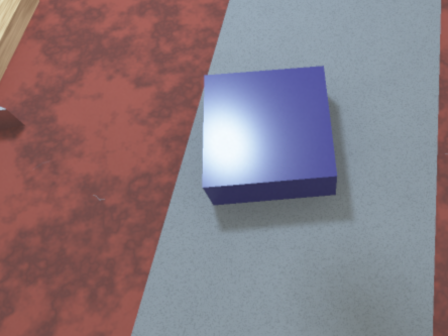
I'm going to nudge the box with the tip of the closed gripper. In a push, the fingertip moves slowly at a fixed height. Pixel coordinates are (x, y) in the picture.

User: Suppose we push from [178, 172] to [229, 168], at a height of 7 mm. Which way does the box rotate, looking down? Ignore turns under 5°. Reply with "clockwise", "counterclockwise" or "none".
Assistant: counterclockwise
